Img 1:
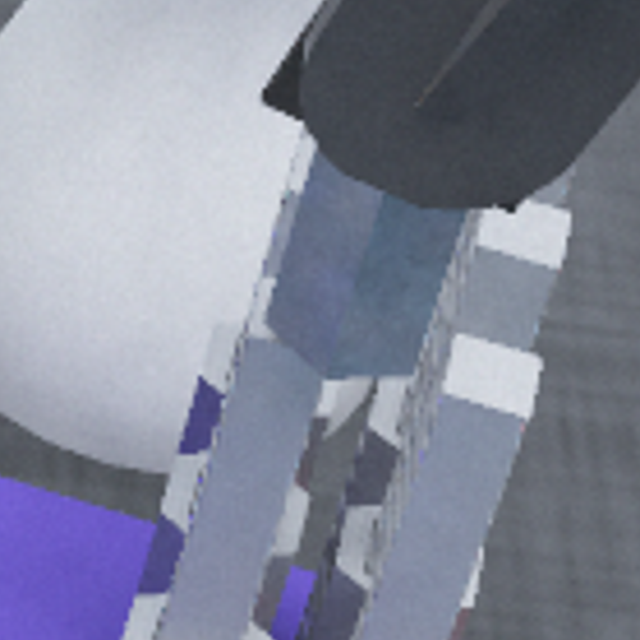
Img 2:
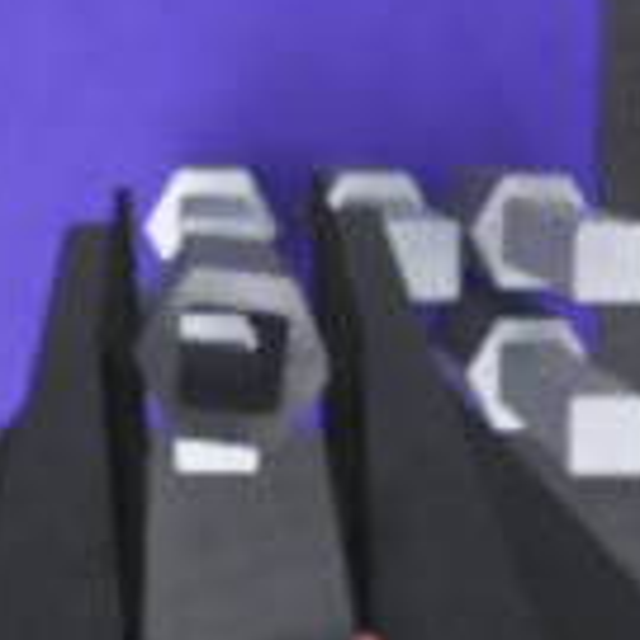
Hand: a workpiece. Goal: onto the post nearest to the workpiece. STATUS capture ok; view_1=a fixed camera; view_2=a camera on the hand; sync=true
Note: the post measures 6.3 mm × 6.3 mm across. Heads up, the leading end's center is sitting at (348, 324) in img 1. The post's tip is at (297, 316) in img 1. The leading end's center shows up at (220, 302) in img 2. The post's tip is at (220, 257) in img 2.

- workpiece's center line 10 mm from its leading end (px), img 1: (380, 224)
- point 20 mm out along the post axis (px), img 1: (360, 112)
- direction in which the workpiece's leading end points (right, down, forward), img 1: [-0.12, 0.75, 0.65]
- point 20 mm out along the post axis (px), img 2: (227, 280)
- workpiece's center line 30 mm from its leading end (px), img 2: (230, 349)
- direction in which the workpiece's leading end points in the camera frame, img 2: [-0.06, -0.08, 0.99]
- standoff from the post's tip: 0.7 mm
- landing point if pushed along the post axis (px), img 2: (219, 301)
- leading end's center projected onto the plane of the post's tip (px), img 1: (346, 331)
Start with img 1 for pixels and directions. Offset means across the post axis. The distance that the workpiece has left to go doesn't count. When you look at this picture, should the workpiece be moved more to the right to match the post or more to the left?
left
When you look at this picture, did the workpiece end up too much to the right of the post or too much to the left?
right
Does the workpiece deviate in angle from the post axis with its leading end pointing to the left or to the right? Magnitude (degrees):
0.0°
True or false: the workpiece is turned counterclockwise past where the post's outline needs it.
False
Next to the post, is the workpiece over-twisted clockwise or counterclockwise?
clockwise
